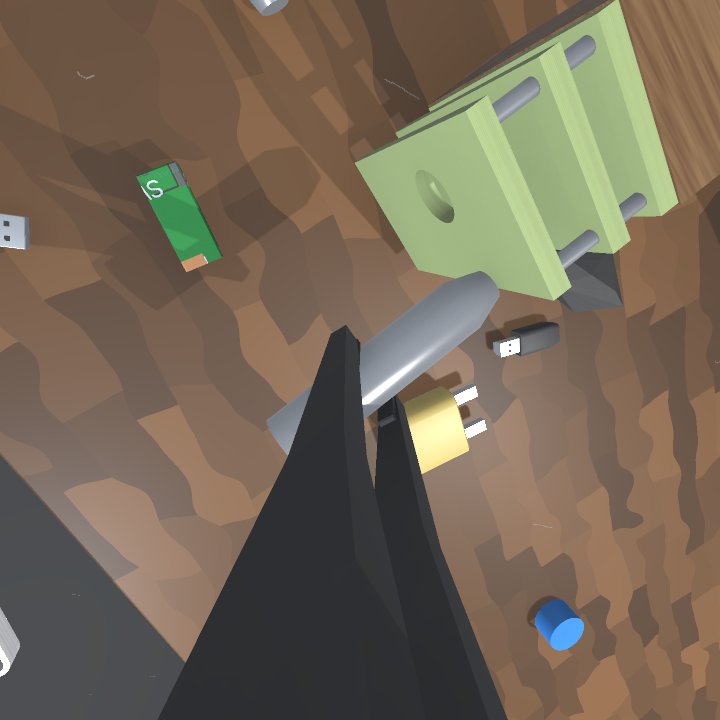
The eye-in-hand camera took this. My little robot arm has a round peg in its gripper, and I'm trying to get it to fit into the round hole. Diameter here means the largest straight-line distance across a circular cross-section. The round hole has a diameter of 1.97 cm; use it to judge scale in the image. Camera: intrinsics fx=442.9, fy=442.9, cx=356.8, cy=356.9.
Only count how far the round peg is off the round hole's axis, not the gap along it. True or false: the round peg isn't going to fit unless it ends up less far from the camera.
True
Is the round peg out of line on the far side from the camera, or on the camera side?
On the far side from the camera, 1.7 mm.
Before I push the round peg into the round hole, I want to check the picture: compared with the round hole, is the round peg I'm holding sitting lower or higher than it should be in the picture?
lower
